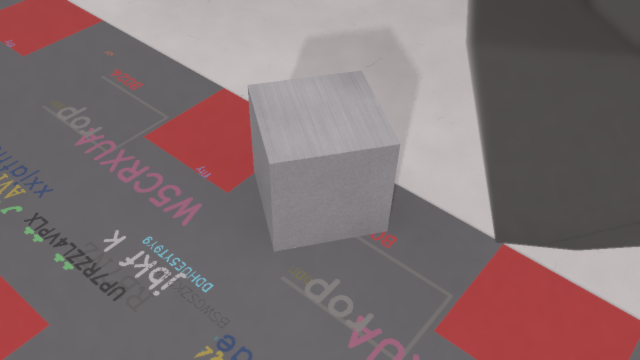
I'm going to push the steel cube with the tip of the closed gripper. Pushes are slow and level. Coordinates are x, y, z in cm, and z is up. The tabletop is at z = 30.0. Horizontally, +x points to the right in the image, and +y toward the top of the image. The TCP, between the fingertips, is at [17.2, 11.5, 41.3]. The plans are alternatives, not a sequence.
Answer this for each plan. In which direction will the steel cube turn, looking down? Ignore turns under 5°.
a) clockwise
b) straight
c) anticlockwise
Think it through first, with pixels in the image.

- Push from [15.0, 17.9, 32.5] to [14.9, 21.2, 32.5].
Center of mass: [318, 159]
Path: [372, 240] to [366, 179]
Looking along the push, its line passes 2.0 cm right of the center of mass.
Pushing on the right turns it counterclockwise.
Answer: c

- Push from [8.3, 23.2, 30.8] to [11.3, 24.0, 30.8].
Center of mass: [318, 159]
Path: [218, 174] to [285, 164]
Looking along the push, its line passes 1.9 cm left of the center of mass.
Pushing on the left turns it clockwise.
Answer: a
